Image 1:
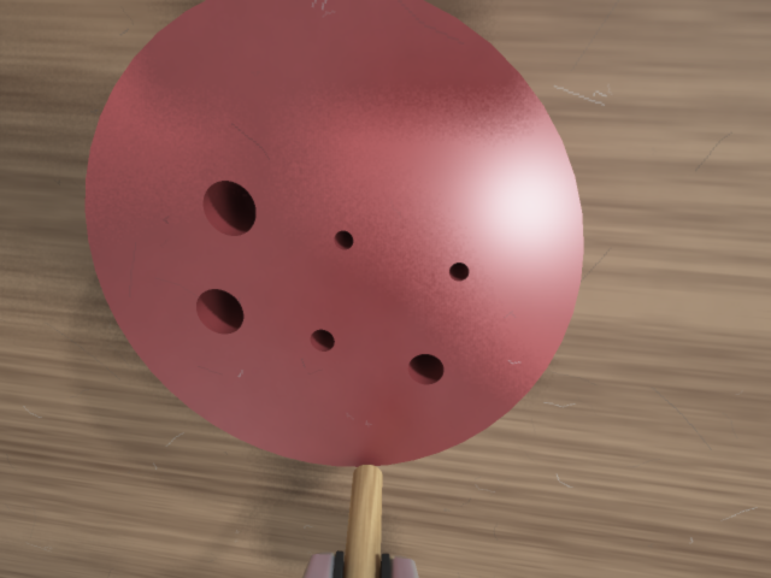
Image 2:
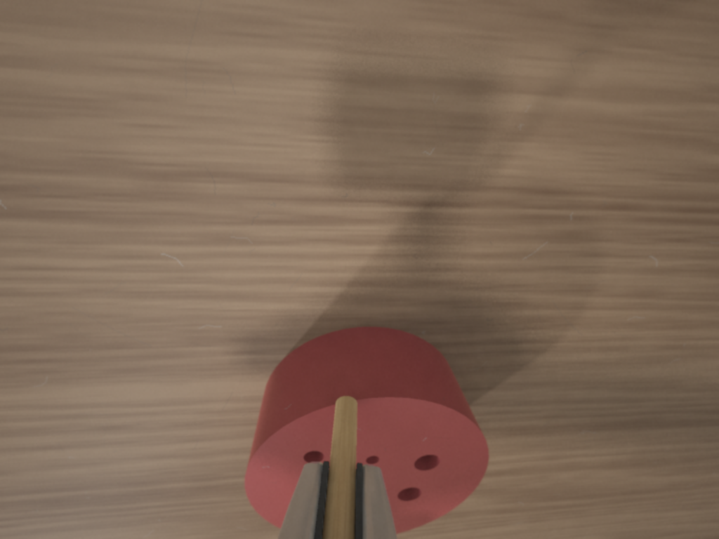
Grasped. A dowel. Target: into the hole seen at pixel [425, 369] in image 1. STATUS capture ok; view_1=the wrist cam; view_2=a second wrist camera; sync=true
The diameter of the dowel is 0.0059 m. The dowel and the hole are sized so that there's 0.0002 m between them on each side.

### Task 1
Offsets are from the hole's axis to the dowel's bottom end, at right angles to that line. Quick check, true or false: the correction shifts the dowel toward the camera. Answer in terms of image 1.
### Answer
True

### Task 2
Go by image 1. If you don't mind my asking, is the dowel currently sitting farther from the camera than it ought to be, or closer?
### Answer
farther

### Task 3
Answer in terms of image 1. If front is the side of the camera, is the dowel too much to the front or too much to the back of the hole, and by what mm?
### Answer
Too much to the back, 25.7 mm.

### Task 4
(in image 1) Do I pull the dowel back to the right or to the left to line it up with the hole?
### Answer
right

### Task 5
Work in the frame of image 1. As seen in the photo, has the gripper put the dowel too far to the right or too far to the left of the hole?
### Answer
It has put it too far to the left.

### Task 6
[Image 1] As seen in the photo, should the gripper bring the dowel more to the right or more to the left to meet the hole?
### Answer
It should bring it more to the right.

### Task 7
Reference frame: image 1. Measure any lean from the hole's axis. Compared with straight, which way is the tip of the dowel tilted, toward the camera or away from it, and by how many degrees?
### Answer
Toward the camera, 2°

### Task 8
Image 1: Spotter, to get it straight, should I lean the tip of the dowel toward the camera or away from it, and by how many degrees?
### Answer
Away from the camera, 2°

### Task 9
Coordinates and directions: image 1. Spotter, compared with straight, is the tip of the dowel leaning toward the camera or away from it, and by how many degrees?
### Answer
Toward the camera, 2°

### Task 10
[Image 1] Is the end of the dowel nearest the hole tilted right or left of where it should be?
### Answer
left

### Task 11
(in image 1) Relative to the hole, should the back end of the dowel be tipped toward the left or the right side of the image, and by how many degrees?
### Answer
Toward the left side, 6 degrees
